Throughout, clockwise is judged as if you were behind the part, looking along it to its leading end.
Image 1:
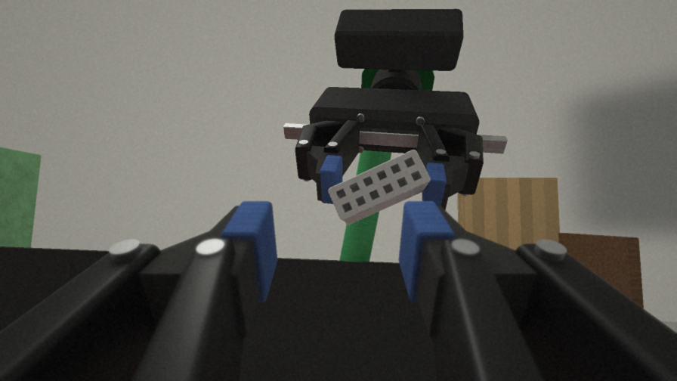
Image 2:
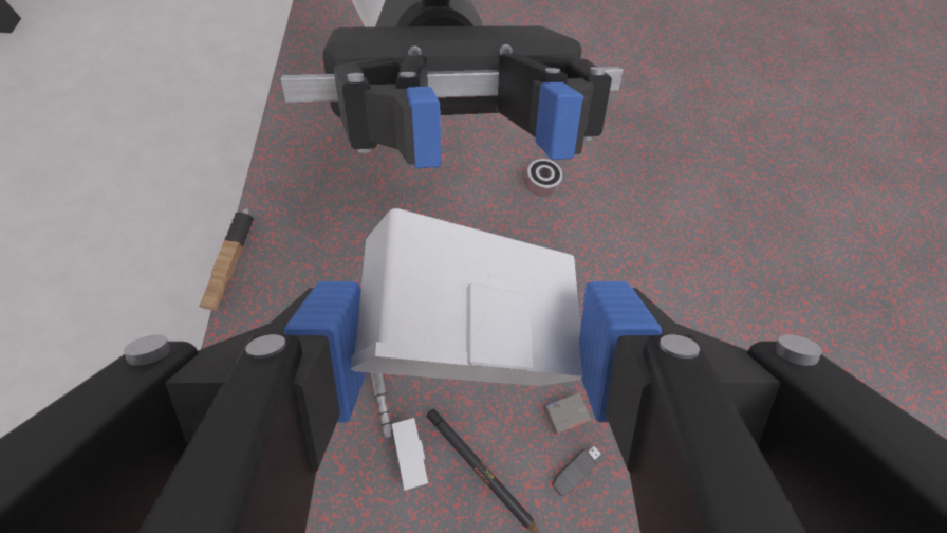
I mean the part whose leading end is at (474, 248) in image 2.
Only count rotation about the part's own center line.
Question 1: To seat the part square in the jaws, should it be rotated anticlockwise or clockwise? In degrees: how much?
anticlockwise, 30 degrees
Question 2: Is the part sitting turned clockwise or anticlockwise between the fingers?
clockwise
